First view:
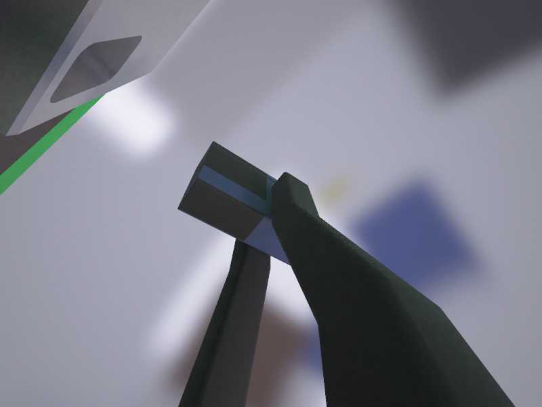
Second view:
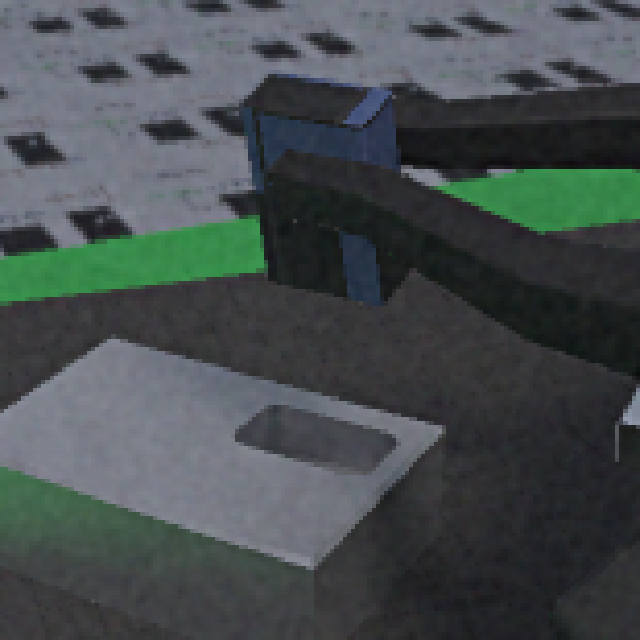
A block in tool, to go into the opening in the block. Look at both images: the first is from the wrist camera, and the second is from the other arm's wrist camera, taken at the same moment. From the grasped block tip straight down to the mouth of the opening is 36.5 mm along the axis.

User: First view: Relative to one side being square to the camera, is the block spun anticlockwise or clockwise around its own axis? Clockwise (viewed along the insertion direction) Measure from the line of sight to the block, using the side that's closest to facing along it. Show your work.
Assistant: Across its tip, its midline runs from [187, 187] to [206, 155]
Square to the camera, that would run from [185, 190] to [207, 153]
So it's rolled about 32° anticlockwise
Answer: Anticlockwise
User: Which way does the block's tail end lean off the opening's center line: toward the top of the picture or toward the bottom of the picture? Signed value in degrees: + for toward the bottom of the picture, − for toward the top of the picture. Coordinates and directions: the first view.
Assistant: -12
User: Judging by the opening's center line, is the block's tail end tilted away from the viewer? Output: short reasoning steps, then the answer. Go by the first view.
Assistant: Tip at [196, 172]
20 mm back along its center line: [250, 202]
If it were straight, that would be at [241, 211]
The difference has a component of 1.9 px toward the viewer
At about 1.05 px/mm, that's 1.9 / 1.05 = 1.8 mm
Its tail end leans asin(1.8 / 20) = 5° that way, so its tip points away from the viewer
Answer: No
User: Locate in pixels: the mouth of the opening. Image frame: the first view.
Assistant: [101, 66]
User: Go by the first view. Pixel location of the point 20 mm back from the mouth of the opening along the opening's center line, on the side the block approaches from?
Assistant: [163, 122]
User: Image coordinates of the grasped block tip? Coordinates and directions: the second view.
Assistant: [339, 275]
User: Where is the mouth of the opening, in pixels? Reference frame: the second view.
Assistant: [316, 439]
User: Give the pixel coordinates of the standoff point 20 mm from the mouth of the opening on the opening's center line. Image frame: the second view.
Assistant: [317, 353]
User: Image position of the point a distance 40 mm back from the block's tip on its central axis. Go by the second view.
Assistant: [315, 101]
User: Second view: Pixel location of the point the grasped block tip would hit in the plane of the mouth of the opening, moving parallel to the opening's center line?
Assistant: [335, 434]
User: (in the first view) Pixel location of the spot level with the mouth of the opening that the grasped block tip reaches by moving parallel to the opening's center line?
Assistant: [88, 78]
